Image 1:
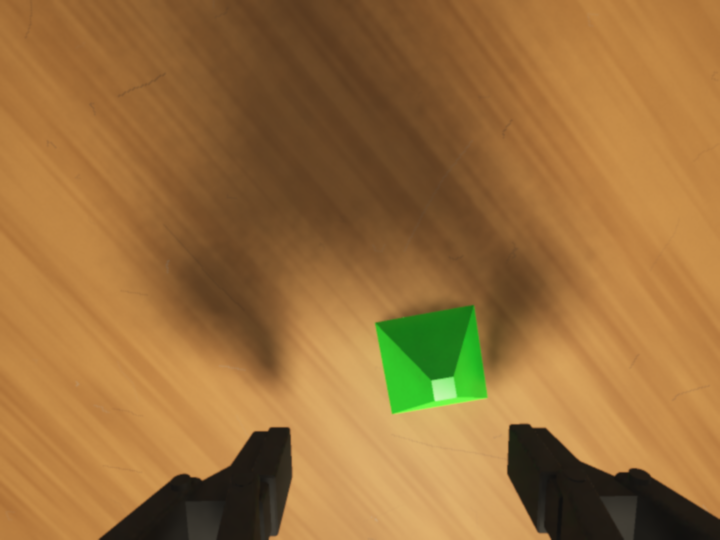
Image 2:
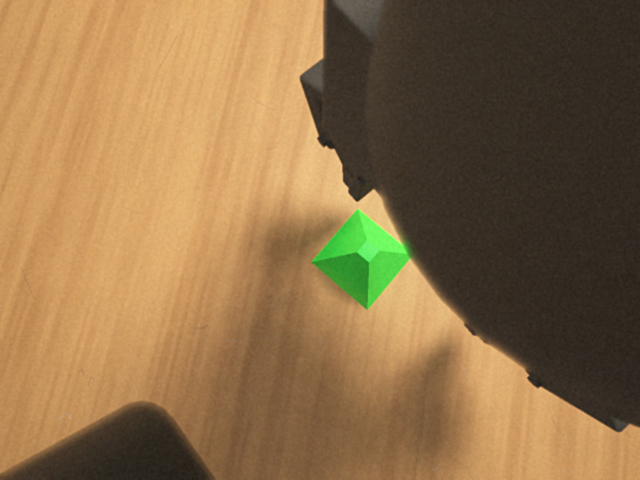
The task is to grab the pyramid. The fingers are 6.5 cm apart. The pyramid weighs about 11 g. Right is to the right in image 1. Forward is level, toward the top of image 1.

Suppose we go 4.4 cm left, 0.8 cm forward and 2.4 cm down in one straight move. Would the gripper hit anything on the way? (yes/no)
yes
